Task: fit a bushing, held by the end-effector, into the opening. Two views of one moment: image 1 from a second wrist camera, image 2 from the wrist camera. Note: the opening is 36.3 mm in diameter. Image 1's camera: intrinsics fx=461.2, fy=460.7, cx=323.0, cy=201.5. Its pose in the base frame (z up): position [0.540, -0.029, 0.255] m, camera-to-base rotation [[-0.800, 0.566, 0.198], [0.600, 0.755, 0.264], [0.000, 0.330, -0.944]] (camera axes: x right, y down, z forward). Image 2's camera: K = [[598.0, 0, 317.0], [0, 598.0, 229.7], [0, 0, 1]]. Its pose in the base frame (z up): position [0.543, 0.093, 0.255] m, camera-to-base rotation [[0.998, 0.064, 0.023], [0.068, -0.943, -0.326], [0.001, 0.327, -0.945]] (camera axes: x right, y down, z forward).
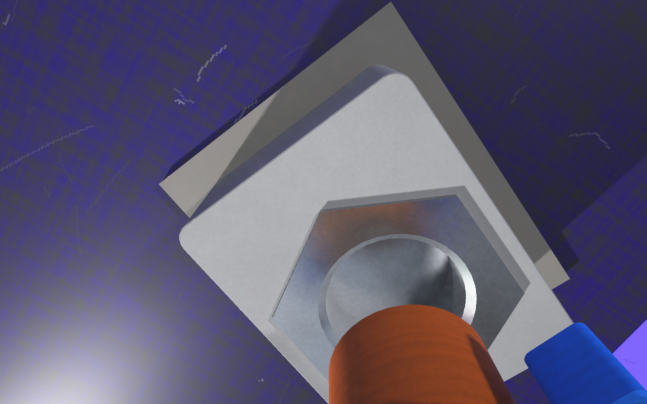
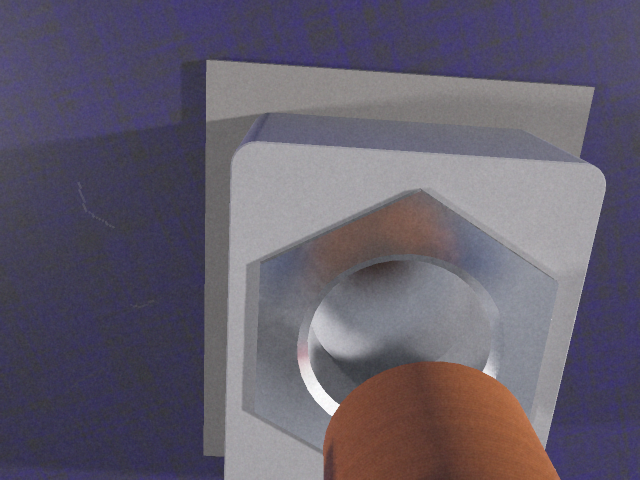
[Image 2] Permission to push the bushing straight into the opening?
Not yet. Move the bushing 2.1 mm closer to the camera. Then slide it straight in.
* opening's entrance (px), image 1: (396, 306)
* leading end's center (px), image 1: (408, 374)
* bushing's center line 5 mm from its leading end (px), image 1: (412, 392)
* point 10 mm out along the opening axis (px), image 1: (403, 329)
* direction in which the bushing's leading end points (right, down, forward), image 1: [0.00, -0.33, 0.94]
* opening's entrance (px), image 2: (400, 350)
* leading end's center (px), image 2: (426, 451)
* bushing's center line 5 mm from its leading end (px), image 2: (432, 474)
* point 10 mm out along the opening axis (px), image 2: (408, 379)
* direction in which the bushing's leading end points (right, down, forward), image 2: [0.00, -0.33, 0.94]
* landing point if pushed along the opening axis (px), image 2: (403, 359)
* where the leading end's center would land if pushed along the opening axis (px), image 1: (390, 302)
